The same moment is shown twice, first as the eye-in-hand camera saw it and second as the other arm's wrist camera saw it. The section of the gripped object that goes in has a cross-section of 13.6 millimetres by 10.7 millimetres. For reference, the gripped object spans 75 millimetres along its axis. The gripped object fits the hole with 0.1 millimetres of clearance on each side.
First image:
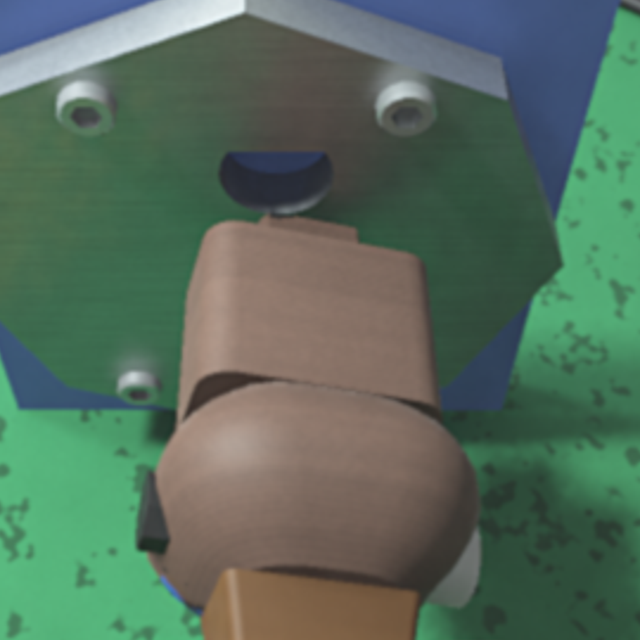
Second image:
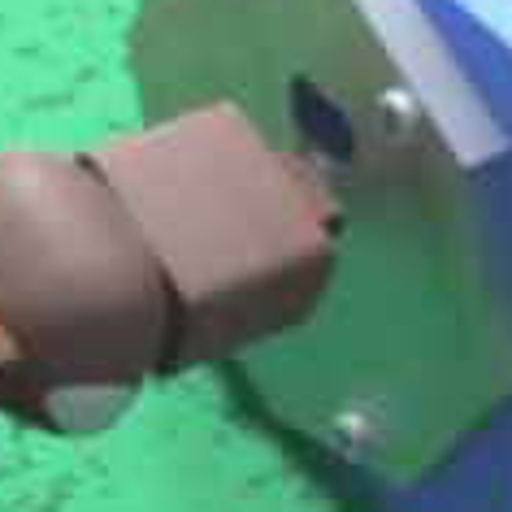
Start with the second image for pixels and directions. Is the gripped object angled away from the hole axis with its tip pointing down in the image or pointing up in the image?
Down
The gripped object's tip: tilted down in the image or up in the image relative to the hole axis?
Down
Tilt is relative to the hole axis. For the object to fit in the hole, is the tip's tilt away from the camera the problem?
Yes
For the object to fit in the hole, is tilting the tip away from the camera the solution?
No
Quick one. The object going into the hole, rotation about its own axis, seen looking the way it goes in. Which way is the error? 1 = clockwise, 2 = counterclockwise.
1
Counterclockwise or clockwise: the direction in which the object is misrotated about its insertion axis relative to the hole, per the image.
clockwise
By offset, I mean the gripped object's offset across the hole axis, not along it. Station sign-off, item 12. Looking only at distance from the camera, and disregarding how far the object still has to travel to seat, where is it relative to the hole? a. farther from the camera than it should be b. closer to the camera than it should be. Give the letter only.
a
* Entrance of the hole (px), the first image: (276, 175)
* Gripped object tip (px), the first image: (304, 240)
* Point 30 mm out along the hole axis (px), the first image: (274, 384)
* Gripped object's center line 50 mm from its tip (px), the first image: (309, 612)
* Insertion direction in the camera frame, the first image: [0.00, -0.81, 0.59]
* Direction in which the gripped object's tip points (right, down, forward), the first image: [0.00, -0.77, 0.64]
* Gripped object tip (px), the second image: (313, 194)
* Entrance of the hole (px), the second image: (322, 120)
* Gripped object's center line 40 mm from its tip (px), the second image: (43, 296)
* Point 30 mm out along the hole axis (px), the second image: (121, 204)
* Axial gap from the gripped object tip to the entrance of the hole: 3.1 mm
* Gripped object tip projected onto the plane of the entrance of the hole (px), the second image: (332, 186)
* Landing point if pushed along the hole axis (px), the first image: (304, 221)
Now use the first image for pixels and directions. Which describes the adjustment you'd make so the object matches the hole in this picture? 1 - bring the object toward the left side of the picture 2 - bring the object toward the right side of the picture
1
